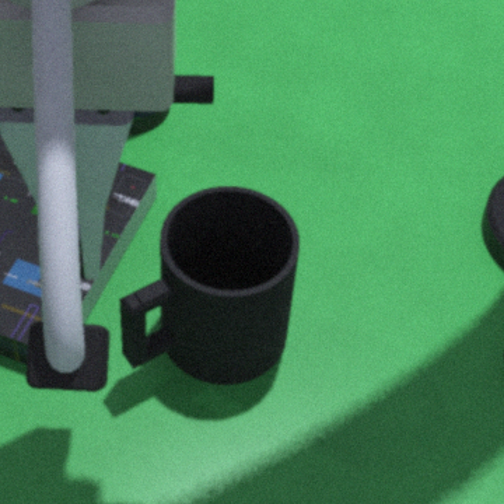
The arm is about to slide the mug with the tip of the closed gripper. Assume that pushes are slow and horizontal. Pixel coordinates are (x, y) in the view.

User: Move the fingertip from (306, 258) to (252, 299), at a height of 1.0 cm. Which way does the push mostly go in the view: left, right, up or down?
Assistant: left

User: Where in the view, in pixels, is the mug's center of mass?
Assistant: (216, 298)

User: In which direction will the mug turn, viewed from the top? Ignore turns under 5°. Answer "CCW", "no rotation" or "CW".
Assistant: no rotation
